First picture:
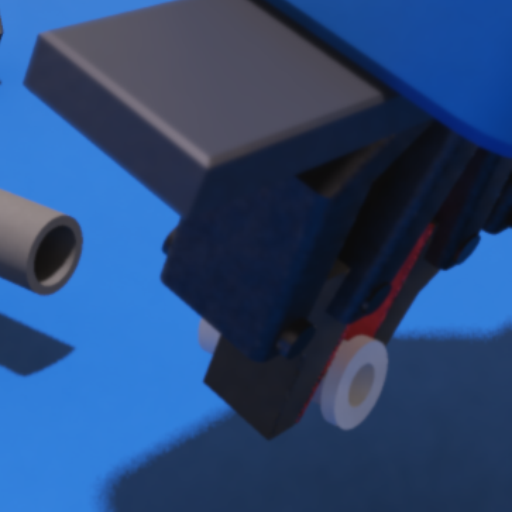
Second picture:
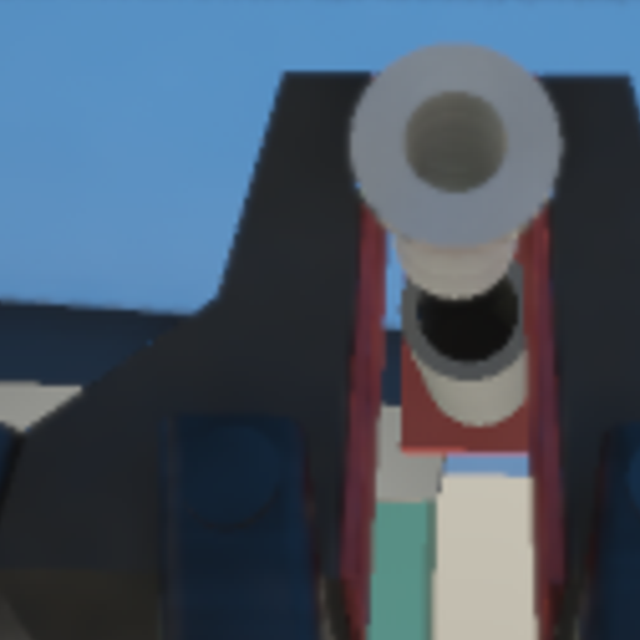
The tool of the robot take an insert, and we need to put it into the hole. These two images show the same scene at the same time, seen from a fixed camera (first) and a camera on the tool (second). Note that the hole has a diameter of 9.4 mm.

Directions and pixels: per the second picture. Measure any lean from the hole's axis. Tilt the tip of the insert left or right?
Right
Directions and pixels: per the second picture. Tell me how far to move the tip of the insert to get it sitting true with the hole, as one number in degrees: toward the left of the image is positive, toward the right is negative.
-2°
